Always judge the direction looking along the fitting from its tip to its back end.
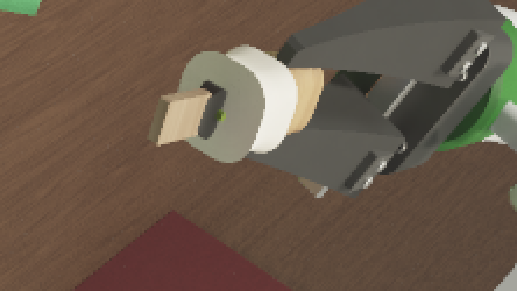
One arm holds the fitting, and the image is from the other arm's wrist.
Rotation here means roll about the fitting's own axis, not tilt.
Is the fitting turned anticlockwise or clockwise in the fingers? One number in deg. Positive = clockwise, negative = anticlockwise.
-16.3
